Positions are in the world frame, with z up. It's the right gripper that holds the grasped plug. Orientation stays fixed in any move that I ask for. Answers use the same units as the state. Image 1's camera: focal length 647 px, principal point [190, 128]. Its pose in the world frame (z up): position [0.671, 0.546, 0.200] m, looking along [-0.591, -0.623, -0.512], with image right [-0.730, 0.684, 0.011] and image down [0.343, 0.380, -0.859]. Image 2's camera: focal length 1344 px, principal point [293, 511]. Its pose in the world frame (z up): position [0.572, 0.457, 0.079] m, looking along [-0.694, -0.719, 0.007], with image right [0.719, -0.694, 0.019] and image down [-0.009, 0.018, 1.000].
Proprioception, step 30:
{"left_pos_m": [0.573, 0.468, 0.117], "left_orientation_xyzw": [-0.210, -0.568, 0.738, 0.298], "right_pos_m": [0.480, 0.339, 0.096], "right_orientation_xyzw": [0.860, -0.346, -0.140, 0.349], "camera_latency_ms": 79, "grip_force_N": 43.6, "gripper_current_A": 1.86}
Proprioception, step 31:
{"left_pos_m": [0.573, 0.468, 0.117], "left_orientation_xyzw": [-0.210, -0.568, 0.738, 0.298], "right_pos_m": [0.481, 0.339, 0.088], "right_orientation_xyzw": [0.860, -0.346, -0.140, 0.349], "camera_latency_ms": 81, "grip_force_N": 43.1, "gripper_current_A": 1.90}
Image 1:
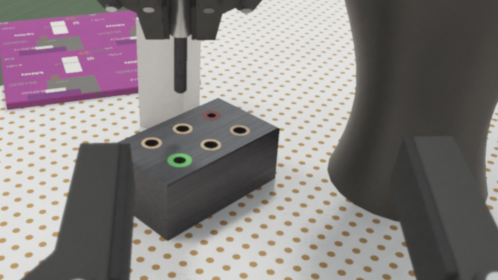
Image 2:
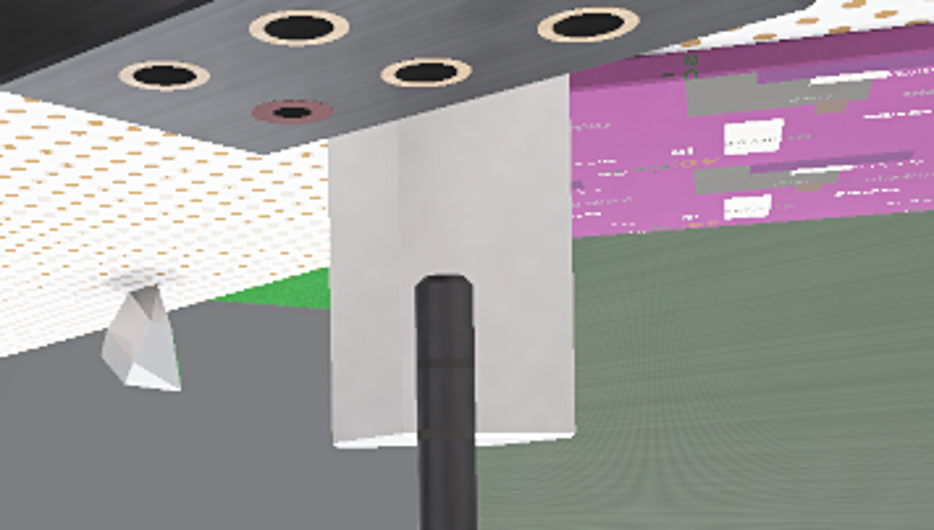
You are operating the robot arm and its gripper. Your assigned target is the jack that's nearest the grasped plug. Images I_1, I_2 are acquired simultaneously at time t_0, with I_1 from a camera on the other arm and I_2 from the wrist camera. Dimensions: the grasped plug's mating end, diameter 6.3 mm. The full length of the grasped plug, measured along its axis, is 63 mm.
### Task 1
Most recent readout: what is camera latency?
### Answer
81 ms
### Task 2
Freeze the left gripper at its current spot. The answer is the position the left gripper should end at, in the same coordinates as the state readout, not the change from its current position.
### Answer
[0.573, 0.468, 0.117]
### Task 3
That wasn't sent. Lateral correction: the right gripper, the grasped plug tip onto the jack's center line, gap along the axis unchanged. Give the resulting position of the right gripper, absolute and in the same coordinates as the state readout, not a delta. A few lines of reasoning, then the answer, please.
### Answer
Now at [0.481, 0.339, 0.088]
Move by [-0.003, -0.002, 0.000]
x: 0.481 - 0.003 = 0.478
y: 0.339 - 0.002 = 0.337
z: 0.088 + 0.000 = 0.088
Final answer: [0.478, 0.337, 0.088]
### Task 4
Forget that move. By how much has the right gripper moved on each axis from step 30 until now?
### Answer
[0.001, 0.000, -0.008]
